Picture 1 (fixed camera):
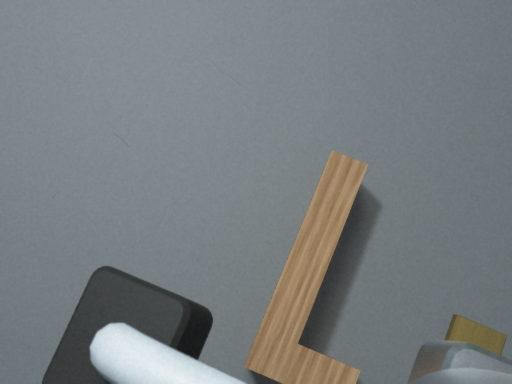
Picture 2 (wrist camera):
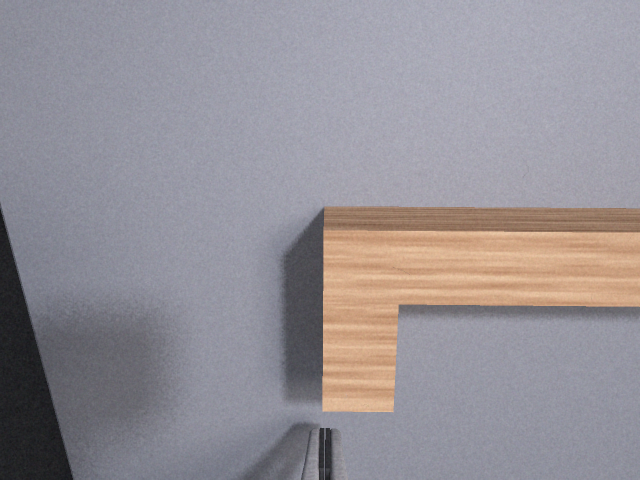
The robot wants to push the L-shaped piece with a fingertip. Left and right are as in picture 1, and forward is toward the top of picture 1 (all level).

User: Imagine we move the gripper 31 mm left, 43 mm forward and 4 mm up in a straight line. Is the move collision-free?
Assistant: No.
